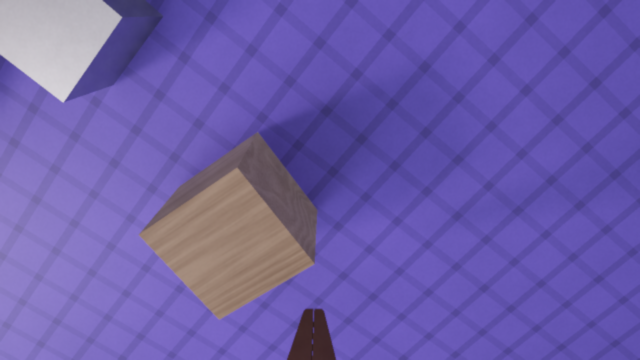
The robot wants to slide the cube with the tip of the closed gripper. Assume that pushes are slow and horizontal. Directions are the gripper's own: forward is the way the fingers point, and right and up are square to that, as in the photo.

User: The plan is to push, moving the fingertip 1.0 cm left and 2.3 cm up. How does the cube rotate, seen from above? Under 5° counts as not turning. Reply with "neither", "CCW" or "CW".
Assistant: CCW

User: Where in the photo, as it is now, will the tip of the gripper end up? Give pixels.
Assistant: (280, 249)

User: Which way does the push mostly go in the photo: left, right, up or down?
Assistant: up

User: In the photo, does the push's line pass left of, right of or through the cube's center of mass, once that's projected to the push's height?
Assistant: Right of it

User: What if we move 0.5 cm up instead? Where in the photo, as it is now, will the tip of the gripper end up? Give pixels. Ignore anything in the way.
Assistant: (314, 300)

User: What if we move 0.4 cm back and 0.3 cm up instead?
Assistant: (313, 315)

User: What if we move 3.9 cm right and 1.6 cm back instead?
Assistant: (448, 353)

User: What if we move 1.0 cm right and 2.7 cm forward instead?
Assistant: (342, 266)
